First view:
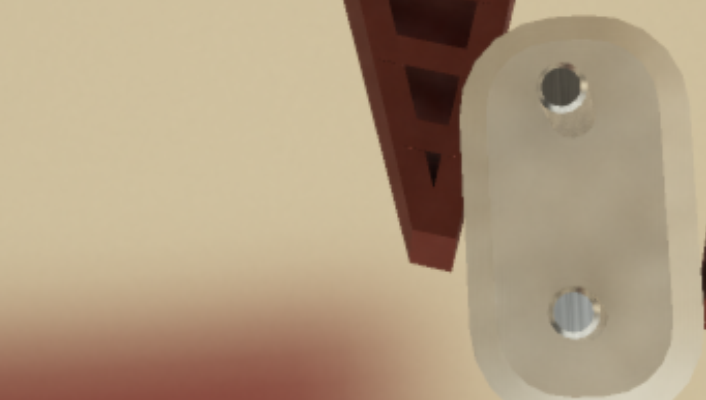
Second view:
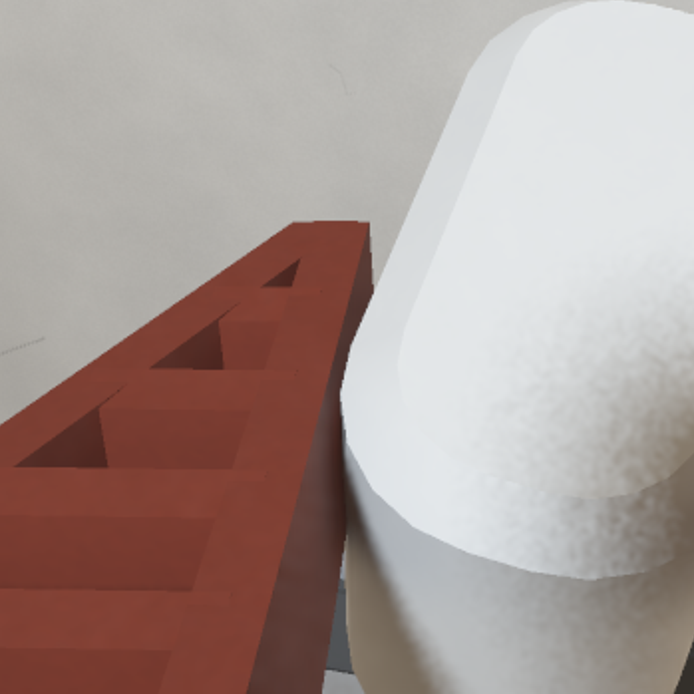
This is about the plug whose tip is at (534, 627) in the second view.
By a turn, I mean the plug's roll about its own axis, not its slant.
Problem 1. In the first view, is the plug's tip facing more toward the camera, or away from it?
toward
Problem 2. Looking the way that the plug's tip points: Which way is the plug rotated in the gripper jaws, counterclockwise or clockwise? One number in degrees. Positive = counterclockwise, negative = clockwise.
-15
